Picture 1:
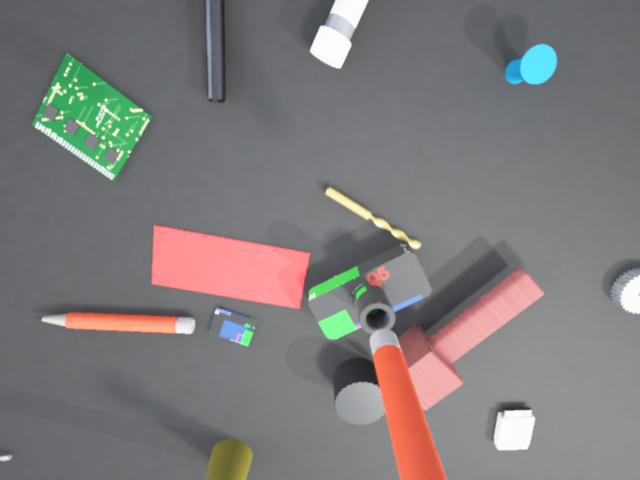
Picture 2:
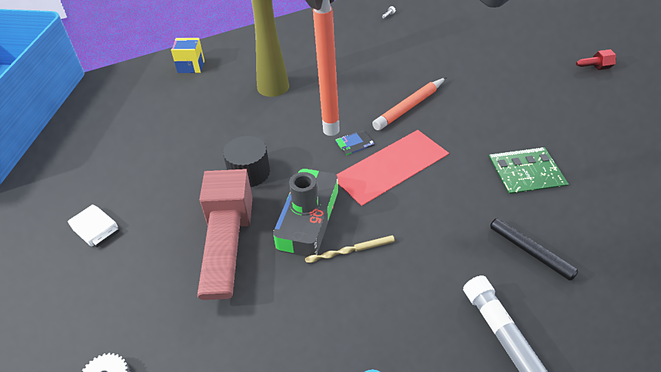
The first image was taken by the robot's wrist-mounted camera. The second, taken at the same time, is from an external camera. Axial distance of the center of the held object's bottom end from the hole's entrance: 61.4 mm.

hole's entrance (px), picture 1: (377, 319)
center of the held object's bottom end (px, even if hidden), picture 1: (382, 339)
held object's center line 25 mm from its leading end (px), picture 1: (394, 380)
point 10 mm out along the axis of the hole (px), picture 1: (380, 327)
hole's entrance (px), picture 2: (303, 181)
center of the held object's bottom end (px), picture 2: (331, 131)
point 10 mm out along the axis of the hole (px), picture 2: (302, 172)
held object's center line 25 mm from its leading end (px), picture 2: (329, 102)
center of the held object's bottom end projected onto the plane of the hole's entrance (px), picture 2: (333, 190)
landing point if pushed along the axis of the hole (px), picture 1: (364, 281)
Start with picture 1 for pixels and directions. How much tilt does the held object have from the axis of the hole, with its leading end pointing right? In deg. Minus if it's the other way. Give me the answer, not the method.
1
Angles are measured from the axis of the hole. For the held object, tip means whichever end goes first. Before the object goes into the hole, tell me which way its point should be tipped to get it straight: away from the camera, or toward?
Away
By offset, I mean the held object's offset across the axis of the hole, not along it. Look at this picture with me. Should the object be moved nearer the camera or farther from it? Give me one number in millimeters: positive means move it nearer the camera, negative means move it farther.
-27 mm
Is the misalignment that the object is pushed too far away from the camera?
No
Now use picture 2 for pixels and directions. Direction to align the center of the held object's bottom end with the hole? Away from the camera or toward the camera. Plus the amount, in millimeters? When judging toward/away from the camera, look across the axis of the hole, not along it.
12 mm away
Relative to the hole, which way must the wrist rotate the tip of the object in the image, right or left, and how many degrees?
Left, 2 degrees
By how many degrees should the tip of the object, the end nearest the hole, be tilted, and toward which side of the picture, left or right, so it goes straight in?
2° to the left
